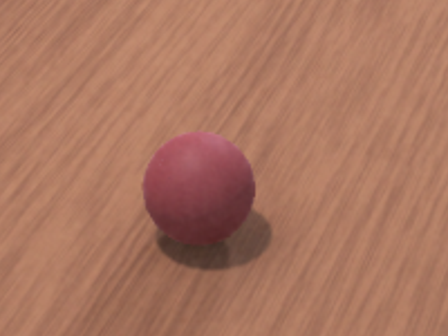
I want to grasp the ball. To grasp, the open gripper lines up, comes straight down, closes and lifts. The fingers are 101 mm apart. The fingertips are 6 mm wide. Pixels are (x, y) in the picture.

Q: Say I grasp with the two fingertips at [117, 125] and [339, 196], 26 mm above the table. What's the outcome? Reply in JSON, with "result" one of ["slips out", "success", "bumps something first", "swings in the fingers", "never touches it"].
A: {"result": "slips out"}
